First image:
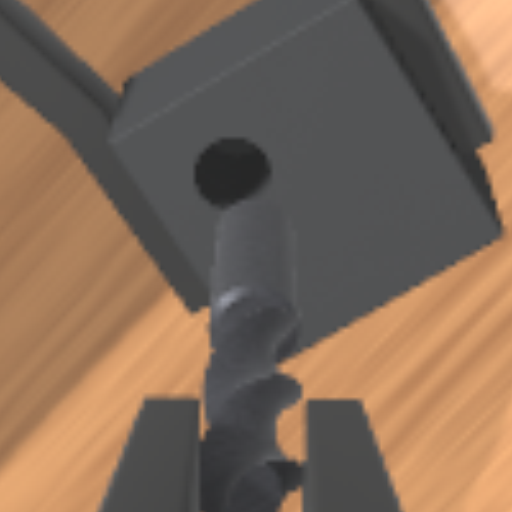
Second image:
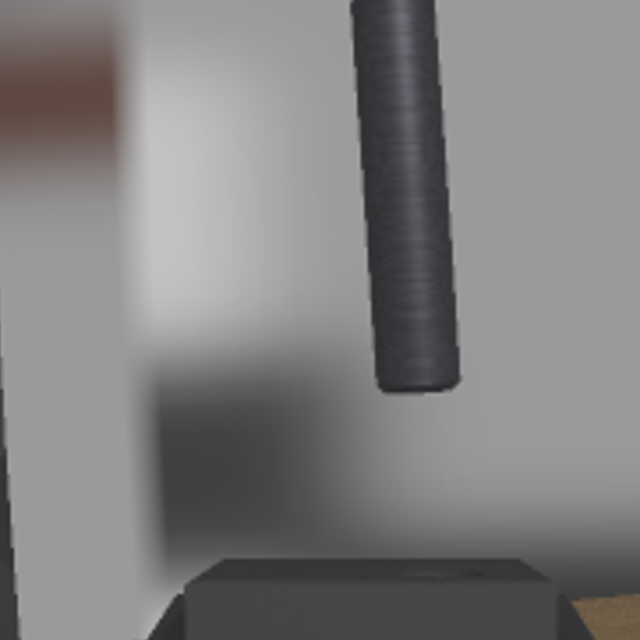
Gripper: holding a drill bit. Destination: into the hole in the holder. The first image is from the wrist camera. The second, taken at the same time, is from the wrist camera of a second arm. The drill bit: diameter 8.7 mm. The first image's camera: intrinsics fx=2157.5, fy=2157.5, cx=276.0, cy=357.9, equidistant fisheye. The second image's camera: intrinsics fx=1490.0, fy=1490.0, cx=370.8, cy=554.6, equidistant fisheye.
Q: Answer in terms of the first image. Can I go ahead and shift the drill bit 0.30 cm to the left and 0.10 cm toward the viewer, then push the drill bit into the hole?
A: No. Tilt the drill bit's tail end 7° away from the viewer, pivoting on its leading end. Then make that move, and slide it straight in.
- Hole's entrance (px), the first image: (232, 174)
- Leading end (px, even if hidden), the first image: (255, 233)
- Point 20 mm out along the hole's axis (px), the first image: (228, 228)
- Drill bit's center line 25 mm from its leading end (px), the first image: (254, 287)
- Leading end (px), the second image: (419, 392)
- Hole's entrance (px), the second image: (438, 573)
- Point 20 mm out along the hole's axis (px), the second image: (438, 375)
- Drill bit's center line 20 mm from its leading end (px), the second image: (406, 198)
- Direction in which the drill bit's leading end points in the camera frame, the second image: [0.07, 0.99, 0.15]
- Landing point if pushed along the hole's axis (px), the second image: (418, 571)
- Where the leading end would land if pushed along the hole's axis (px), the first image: (256, 183)
